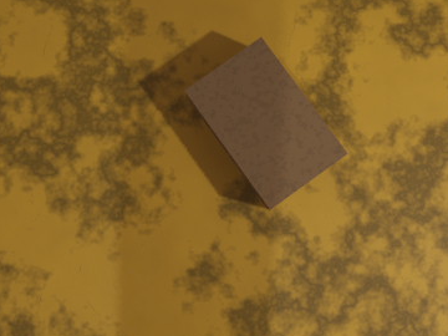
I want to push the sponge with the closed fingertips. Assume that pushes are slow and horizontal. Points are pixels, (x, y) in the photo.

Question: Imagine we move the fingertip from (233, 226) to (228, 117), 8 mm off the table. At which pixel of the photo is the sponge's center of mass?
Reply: (264, 125)

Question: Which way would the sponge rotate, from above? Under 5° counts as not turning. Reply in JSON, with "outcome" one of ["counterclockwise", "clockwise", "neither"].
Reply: {"outcome": "clockwise"}
